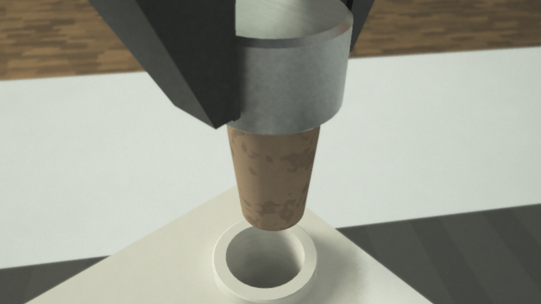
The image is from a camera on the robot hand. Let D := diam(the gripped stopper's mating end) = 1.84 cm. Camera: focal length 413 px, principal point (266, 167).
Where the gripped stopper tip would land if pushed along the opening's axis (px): (273, 232)
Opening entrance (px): (265, 254)
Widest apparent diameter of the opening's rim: 79 px
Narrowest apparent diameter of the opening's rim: 64 px
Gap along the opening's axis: 9.0 mm
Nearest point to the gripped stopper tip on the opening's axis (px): (264, 228)
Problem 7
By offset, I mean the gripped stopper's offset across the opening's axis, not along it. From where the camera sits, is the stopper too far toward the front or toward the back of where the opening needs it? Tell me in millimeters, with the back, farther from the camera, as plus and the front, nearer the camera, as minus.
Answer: +6.7 mm
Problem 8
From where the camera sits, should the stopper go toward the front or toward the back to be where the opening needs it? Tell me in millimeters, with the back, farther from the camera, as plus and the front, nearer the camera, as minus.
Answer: -6.7 mm
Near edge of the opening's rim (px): (265, 288)
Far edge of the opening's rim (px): (265, 224)
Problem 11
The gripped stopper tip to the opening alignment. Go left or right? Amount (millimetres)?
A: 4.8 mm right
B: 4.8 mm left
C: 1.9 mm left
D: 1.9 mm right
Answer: C
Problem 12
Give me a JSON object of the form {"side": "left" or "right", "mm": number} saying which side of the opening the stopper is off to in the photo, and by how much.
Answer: {"side": "right", "mm": 1.9}
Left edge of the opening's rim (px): (225, 254)
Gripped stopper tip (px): (273, 207)
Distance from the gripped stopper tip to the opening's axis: 6.9 mm
